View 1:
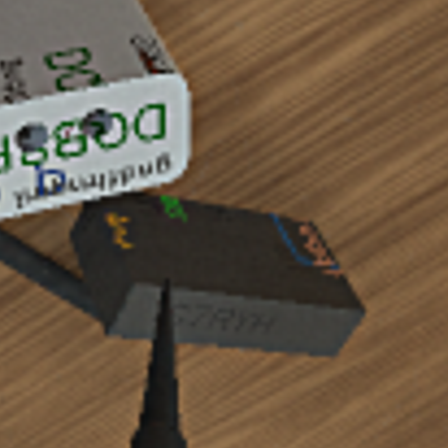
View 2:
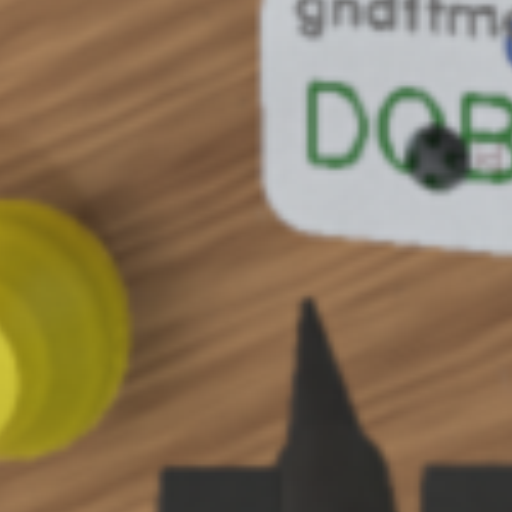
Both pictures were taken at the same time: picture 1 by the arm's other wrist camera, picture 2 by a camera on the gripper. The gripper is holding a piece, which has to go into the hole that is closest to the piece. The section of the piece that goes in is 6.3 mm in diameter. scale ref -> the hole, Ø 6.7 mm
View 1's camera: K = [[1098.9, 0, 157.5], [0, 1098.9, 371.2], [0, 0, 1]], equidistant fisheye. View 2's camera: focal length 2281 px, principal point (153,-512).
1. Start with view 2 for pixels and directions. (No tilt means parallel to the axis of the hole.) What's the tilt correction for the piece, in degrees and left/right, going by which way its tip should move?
20° right
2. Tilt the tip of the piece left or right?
Right
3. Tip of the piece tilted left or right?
Left
